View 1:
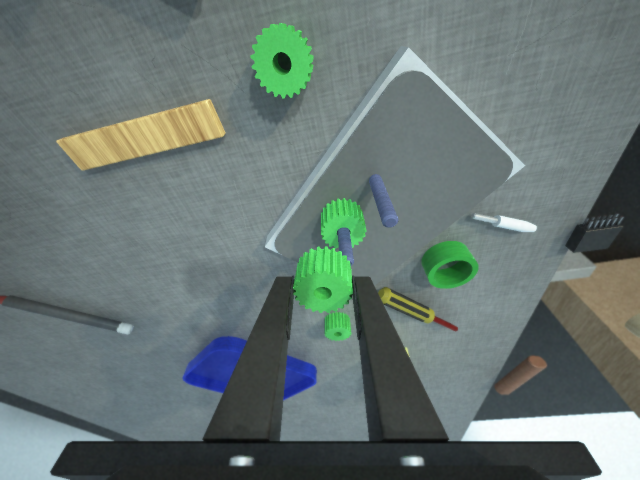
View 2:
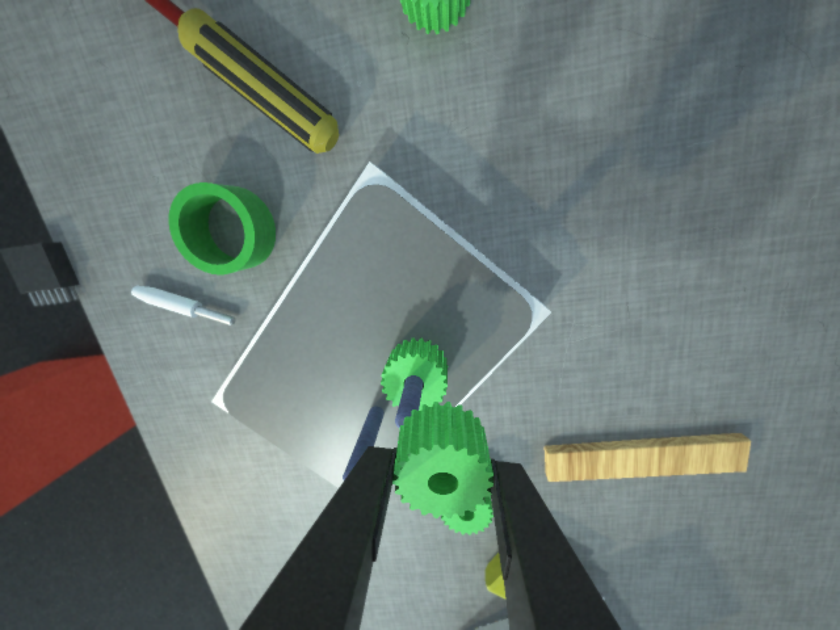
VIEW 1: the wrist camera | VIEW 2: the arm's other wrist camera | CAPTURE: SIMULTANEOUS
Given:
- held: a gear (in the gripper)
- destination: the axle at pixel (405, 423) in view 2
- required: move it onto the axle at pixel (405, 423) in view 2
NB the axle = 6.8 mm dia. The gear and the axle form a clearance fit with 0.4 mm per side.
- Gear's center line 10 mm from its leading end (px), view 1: (323, 283)
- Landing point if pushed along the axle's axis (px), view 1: (324, 262)
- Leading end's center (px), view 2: (441, 436)
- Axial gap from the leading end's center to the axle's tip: 3.3 mm
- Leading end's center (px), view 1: (324, 267)
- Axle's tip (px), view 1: (347, 263)
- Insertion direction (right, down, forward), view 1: [0.00, -0.64, 0.77]
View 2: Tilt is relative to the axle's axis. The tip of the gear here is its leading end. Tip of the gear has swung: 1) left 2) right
1
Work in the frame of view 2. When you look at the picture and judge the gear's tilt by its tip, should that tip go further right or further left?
The tip should go further right.
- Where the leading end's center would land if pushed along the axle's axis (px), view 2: (442, 429)
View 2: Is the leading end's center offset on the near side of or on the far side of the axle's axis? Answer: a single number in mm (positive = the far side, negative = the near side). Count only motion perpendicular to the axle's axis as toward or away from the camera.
0.2
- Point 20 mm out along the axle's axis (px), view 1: (351, 297)
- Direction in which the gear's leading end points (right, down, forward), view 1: [0.05, -0.57, 0.82]
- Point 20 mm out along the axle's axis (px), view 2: (395, 473)
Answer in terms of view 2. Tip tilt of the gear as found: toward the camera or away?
As found, the tip is tilted 5° toward the camera.
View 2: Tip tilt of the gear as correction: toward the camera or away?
As correction, the tip should be tilted 5° away from the camera.
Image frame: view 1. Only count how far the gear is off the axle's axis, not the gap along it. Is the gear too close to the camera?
Yes.
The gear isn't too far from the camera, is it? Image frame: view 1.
No, it isn't.
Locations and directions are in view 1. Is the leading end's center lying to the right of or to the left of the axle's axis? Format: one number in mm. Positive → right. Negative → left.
-11.1
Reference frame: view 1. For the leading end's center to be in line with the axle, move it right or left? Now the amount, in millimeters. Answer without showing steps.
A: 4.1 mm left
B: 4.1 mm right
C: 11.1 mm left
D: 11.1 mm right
D
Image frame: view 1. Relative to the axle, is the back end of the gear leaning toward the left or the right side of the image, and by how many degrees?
Toward the left side, 2 degrees
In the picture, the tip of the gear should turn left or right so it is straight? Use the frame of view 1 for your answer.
left
